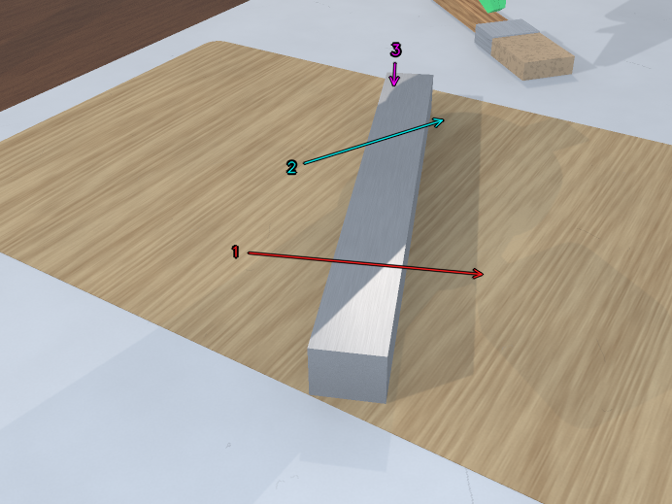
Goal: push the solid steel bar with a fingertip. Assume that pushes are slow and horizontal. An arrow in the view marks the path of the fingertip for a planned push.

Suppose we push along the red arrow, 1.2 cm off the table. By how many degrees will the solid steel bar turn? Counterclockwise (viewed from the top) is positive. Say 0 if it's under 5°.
27
